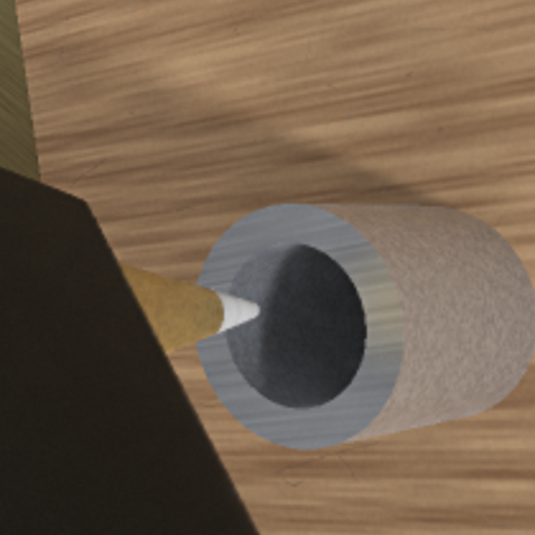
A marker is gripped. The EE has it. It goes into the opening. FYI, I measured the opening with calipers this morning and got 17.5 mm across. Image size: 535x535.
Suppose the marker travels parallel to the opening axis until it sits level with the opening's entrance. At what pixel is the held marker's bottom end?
(279, 307)
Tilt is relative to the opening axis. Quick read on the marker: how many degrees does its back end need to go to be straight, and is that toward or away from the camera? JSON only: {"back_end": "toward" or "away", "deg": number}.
{"back_end": "toward", "deg": 2}
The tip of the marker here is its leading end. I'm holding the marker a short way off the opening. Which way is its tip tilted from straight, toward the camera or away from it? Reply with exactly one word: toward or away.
toward
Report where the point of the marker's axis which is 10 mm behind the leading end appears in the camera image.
(193, 312)
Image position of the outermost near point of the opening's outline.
(365, 318)
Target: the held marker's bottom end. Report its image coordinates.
(252, 310)
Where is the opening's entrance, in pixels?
(292, 325)
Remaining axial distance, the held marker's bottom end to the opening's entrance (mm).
5 mm
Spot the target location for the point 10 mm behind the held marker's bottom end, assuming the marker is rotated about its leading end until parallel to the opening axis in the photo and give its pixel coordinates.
(197, 314)
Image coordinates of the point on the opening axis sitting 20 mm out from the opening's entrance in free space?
(181, 335)
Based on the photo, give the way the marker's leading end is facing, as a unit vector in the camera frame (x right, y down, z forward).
[0.73, 0.10, 0.68]
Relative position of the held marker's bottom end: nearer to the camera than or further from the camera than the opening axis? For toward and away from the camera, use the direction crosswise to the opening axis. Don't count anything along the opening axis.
Further
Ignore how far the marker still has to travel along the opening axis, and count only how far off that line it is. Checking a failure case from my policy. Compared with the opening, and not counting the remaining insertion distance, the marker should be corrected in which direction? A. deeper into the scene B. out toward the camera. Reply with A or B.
B
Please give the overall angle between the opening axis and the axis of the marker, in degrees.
3°
